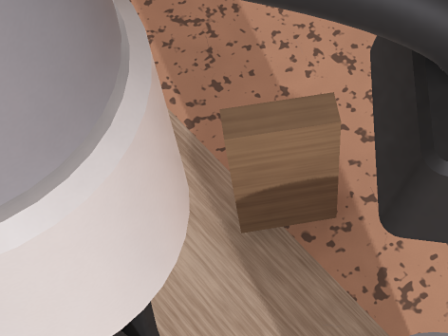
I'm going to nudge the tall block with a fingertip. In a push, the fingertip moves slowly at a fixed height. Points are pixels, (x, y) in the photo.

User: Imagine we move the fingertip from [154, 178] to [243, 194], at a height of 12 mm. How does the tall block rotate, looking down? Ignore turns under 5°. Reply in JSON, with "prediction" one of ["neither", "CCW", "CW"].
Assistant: {"prediction": "neither"}
